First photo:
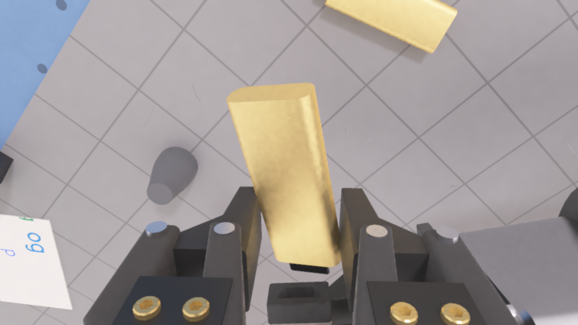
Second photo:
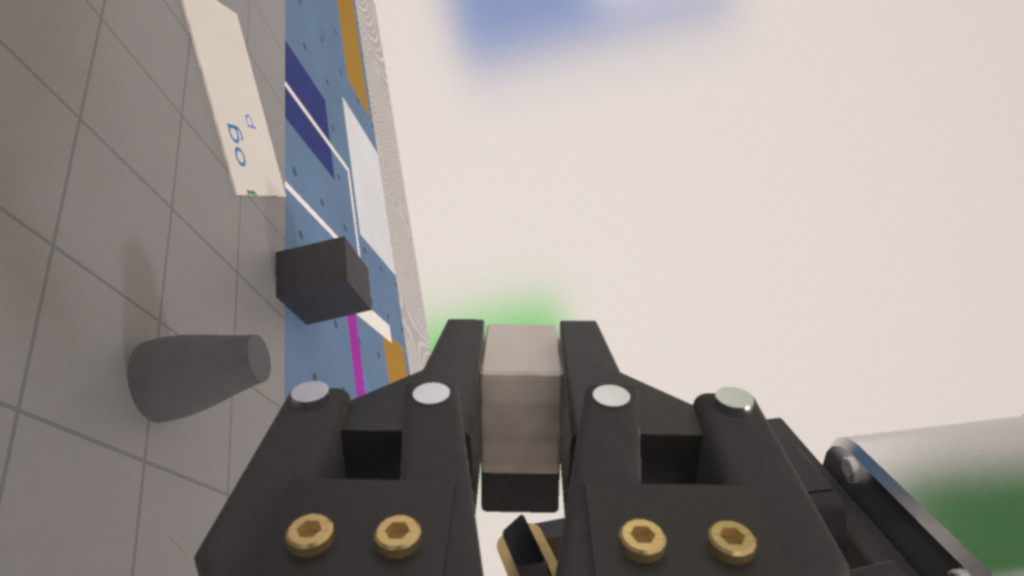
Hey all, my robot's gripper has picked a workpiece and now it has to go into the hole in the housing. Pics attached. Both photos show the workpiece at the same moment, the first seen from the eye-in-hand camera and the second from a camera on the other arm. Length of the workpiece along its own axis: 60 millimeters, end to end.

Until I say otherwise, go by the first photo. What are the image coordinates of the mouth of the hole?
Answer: [298, 292]
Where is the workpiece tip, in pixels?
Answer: [311, 266]
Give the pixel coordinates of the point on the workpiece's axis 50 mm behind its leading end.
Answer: [278, 128]
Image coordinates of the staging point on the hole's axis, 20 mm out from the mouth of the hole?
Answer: [294, 236]
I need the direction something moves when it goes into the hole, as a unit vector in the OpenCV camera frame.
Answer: [0.06, 0.96, 0.27]
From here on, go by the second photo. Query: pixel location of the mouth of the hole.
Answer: [520, 477]
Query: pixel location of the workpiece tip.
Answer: [521, 542]
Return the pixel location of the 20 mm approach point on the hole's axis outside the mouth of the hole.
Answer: [519, 574]
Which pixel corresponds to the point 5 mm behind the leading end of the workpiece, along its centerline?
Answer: [529, 563]
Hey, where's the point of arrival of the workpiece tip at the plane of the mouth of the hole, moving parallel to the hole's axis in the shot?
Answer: [521, 493]
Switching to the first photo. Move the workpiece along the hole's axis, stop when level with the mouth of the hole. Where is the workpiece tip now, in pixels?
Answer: [313, 292]
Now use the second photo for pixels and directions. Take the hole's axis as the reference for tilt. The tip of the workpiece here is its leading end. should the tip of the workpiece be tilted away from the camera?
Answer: yes
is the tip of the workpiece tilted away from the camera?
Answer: no
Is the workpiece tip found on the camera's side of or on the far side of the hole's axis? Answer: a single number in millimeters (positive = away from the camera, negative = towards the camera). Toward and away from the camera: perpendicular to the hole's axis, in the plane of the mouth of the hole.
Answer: -4.6
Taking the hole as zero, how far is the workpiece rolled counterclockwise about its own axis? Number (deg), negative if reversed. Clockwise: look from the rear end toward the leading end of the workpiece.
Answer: -18
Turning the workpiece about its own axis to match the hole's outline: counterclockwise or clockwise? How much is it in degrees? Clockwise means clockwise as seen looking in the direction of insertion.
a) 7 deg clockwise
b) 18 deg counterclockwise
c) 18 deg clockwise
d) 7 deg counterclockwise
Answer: b
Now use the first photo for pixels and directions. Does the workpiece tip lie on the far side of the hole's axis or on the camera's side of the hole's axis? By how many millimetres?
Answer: camera's side, 0.4 mm
